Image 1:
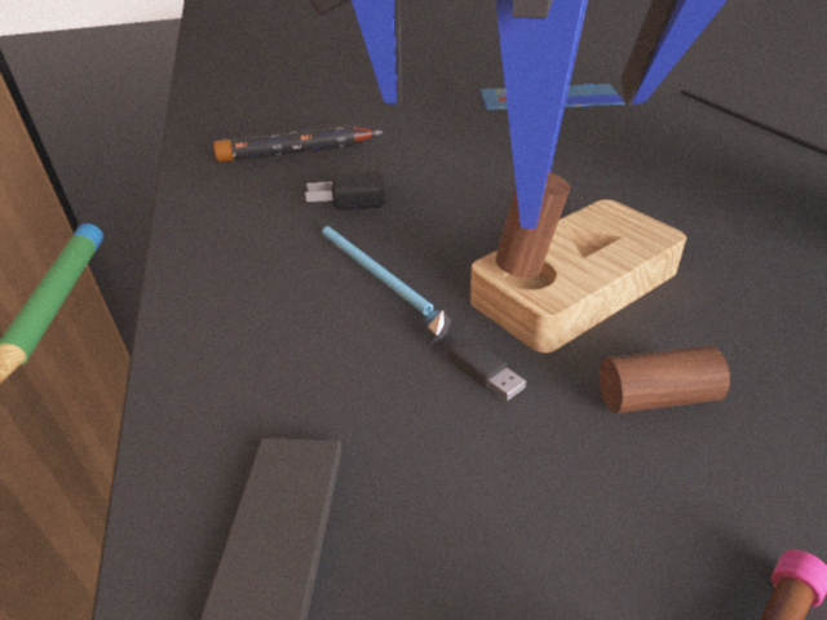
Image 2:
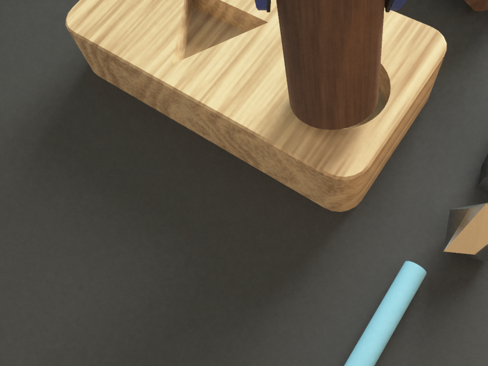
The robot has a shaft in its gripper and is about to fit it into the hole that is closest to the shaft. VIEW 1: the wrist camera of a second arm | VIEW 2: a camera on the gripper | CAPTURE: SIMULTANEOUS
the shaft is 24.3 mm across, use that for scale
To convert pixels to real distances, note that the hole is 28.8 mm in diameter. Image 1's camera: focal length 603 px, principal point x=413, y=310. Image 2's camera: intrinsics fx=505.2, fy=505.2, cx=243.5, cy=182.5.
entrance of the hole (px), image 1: x=528, y=273
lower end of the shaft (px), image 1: x=518, y=263
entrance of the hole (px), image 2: x=339, y=86
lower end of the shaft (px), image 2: x=333, y=96
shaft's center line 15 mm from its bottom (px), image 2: x=331, y=54
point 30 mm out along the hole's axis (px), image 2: x=346, y=9
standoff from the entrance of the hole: 3.3 mm
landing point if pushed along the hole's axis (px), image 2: x=332, y=103
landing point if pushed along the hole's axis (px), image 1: x=517, y=269
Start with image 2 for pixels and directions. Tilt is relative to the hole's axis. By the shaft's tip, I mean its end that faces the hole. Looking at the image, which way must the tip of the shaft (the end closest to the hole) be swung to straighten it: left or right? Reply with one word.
left
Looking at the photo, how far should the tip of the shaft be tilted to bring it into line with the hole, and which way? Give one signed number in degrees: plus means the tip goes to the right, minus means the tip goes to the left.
-5°
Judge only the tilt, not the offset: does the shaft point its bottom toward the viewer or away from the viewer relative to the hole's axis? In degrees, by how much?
10° toward
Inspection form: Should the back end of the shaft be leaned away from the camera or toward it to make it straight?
The back end should be leaned 10° toward the camera.
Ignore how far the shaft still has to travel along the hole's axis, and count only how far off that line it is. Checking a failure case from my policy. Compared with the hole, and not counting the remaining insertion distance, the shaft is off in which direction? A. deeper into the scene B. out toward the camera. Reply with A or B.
B
